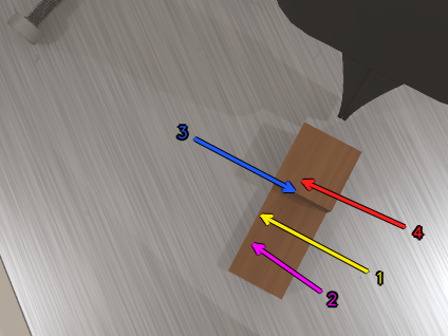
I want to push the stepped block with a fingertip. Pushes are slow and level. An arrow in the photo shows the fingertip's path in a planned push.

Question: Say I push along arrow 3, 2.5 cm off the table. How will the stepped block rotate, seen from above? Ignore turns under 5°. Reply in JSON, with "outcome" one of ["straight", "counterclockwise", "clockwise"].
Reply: {"outcome": "straight"}
